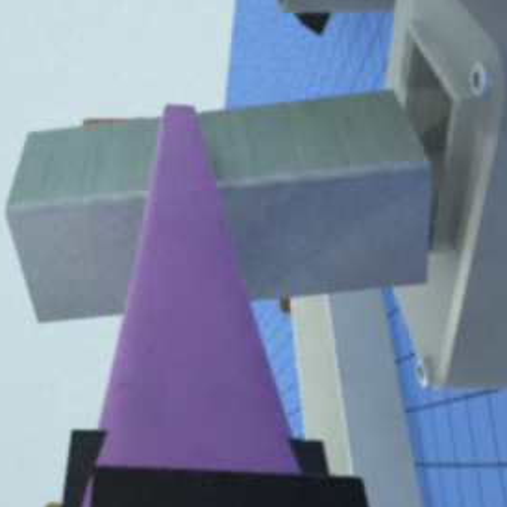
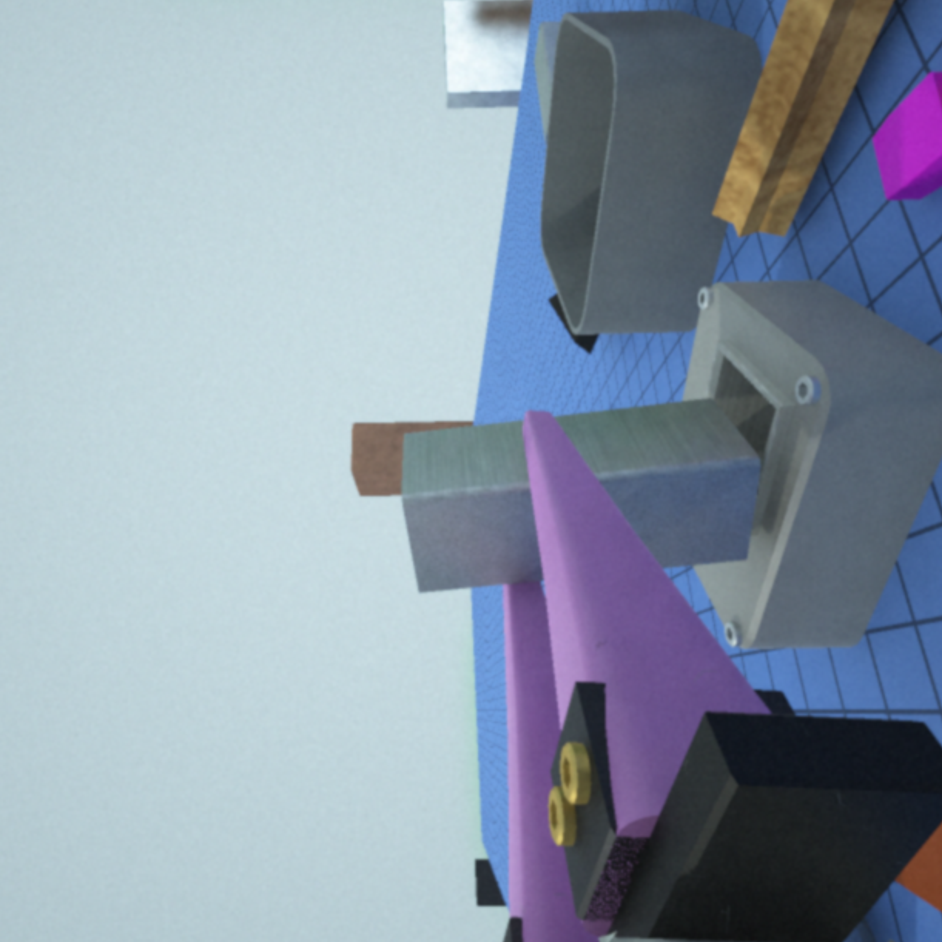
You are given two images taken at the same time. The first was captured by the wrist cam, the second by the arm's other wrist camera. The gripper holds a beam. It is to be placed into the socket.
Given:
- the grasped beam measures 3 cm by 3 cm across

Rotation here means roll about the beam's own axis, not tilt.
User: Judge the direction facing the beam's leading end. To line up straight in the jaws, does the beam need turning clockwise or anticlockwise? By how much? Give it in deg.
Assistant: 0°

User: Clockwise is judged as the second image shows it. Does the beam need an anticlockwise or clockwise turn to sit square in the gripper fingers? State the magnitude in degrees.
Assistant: 0°
